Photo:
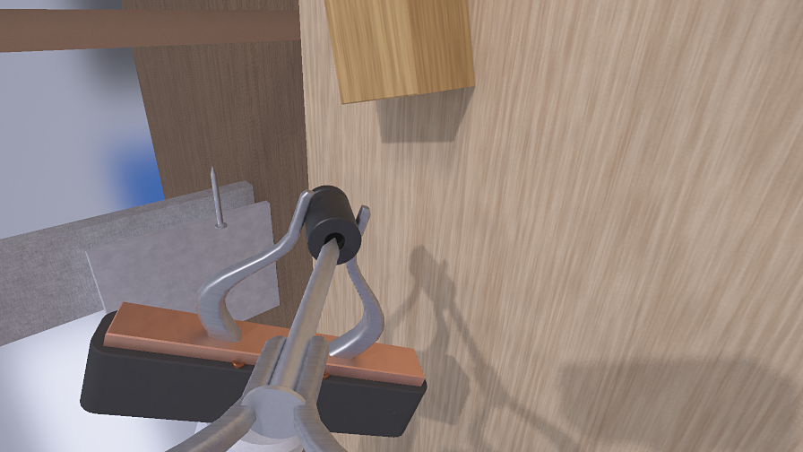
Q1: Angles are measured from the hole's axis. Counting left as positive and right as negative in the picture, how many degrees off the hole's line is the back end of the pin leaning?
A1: 15°
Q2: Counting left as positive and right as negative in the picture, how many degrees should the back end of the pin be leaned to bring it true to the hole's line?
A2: -15°
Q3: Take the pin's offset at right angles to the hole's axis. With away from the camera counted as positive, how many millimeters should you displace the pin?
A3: 1.5 mm
